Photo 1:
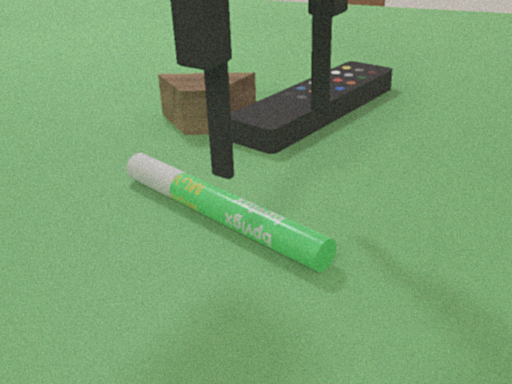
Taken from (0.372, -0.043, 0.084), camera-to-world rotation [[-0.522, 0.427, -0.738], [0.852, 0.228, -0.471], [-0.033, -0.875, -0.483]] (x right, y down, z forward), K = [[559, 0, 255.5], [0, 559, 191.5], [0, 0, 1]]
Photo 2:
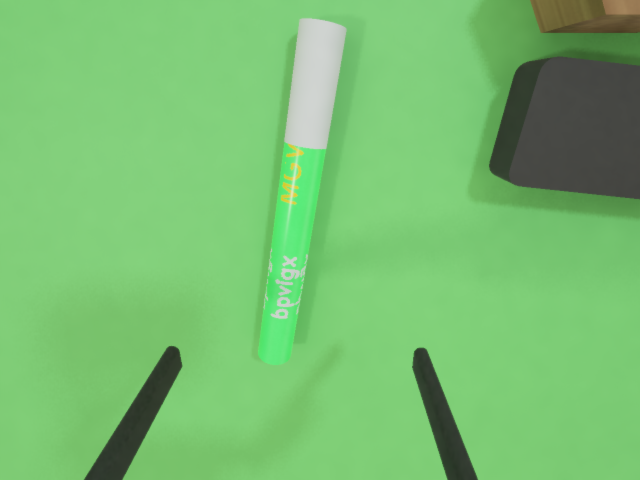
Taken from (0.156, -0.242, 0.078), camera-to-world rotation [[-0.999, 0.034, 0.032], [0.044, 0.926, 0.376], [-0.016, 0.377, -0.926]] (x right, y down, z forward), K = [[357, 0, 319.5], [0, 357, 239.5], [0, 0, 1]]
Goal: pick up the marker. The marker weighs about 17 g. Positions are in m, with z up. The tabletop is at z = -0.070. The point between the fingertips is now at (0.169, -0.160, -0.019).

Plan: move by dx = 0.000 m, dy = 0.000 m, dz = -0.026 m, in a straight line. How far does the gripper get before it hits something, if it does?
All the way

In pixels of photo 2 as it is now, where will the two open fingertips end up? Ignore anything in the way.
(205, 312) and (397, 313)

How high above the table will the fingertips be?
0.025 m
